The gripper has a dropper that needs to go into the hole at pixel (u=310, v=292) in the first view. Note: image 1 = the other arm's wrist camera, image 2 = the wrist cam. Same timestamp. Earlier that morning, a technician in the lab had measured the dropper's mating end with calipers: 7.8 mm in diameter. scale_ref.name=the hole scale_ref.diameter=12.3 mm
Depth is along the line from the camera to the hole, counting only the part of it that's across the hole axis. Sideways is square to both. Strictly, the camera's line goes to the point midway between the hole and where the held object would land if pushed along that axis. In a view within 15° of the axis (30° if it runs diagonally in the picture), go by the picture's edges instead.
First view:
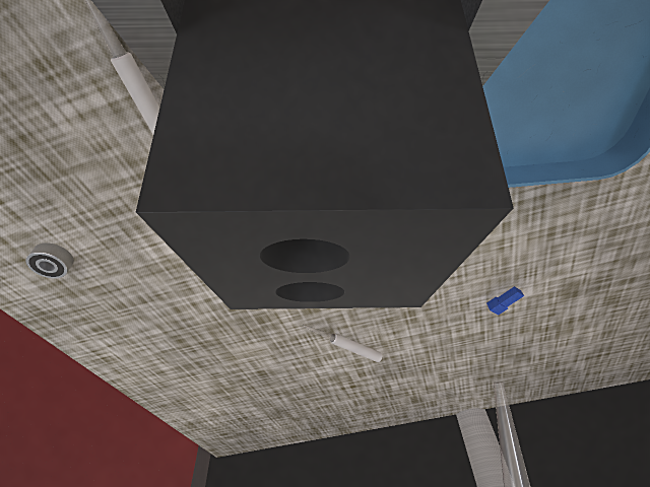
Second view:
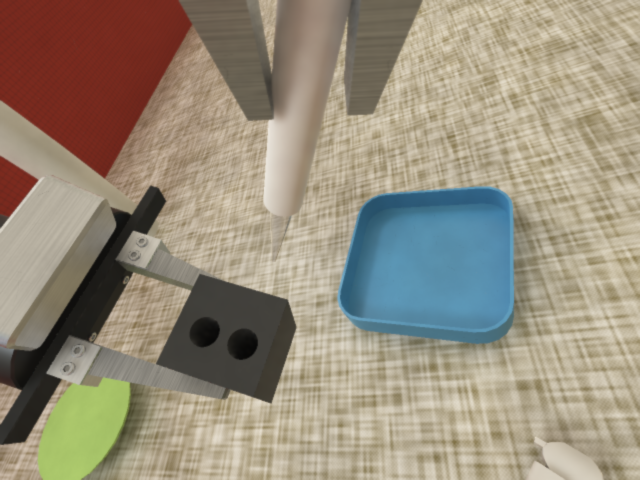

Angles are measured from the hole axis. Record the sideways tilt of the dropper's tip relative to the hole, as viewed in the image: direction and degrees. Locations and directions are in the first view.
Left, 2°

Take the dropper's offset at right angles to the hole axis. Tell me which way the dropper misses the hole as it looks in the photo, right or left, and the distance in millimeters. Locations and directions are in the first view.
Right, 30.7 millimeters

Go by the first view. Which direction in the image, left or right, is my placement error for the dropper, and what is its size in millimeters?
Right, 30.7 mm

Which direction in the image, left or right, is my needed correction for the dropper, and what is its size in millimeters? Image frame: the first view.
Left, 30.7 mm

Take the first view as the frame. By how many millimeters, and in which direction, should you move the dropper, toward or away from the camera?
9.9 mm toward the camera

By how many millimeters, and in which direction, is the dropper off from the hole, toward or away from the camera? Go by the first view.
9.9 mm away from the camera

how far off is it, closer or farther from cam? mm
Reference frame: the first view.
farther, 9.9 mm

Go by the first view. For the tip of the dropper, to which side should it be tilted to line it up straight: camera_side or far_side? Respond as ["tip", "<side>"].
["tip", "far_side"]

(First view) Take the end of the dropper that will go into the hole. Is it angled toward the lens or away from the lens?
Toward the lens
